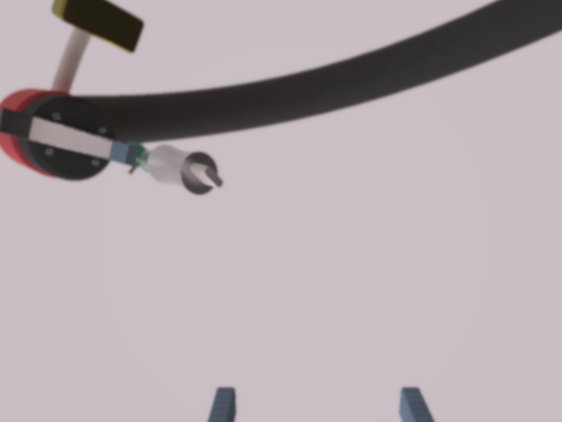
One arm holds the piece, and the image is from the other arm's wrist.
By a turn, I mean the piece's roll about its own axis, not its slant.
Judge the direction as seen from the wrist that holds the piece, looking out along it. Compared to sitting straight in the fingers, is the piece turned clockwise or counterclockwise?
counterclockwise
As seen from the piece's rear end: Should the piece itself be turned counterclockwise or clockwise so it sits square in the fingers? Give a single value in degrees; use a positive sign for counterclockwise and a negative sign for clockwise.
-27
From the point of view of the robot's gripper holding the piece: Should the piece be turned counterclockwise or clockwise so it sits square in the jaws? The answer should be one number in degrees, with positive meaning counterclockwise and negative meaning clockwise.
-27
